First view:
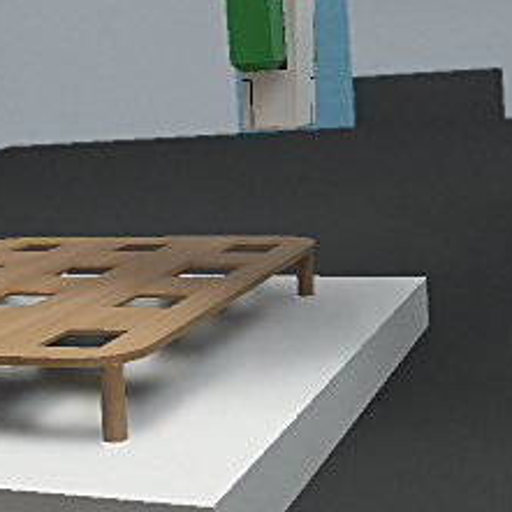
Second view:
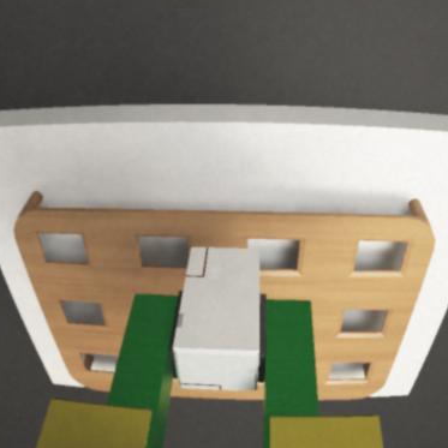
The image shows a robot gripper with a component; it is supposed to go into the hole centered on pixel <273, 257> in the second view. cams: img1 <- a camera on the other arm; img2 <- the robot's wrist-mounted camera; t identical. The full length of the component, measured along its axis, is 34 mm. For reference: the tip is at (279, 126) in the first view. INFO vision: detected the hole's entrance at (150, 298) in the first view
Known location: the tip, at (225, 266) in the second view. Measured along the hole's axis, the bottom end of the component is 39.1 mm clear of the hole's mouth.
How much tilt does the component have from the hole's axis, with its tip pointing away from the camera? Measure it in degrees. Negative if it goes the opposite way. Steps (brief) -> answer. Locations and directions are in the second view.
If it were straight, the component would be seen about 43° from end-on
It's seen about 40° from end-on
Its rear end leans 43 - 40 = 3° nearer to the camera, so its tip points further from the camera
Answer: 3

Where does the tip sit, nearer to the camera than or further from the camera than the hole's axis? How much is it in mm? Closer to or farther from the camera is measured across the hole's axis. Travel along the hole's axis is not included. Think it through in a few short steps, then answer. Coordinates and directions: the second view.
The second view: tip at (225, 266), hole at (273, 257)
The first view: tip at (279, 126), hole at (150, 298)
Let g be the gap along the axis, d the offset away from the second view's camera, and s the offset to the right in the second view
s ≈ -14.0 mm
In the second view it looks 2.1 mm out along the axis: 0.66 g + 0.75 d + 0.05 s = 2.1
In the first view it looks 38.7 mm out along the axis: 0.98 g + 0.07 d - 0.17 s = 38.7
Solving: g = 39.3 mm, d = -30.8 mm
Answer: nearer, 30.8 mm

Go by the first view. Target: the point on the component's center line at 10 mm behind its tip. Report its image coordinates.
(279, 85)

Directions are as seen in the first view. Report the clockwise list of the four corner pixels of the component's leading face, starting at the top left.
(246, 128), (265, 124), (311, 124), (295, 129)

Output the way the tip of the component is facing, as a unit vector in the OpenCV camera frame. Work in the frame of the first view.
[0.02, 1.00, 0.03]

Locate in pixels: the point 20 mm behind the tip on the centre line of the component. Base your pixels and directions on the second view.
(220, 324)

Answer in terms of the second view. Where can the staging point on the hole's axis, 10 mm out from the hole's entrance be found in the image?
(273, 276)

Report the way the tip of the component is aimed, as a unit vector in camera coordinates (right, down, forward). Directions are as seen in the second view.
[0.02, -0.56, 0.83]

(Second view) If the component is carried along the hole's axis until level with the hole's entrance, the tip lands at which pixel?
(233, 183)

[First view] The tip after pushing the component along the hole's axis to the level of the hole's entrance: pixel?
(289, 288)

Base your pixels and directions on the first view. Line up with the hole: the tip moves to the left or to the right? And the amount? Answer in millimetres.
left, 33.8 mm
